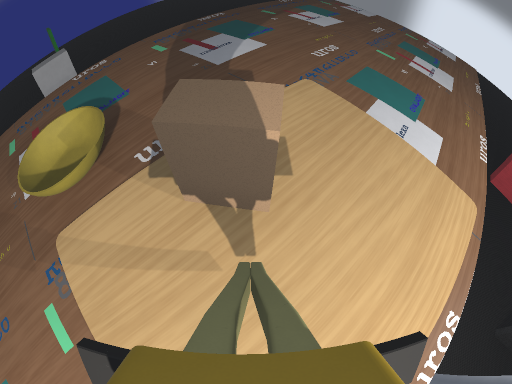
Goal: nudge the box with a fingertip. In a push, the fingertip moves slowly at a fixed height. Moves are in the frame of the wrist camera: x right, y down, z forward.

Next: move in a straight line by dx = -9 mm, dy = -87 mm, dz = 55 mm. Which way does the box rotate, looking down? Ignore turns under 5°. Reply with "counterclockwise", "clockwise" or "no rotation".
counterclockwise
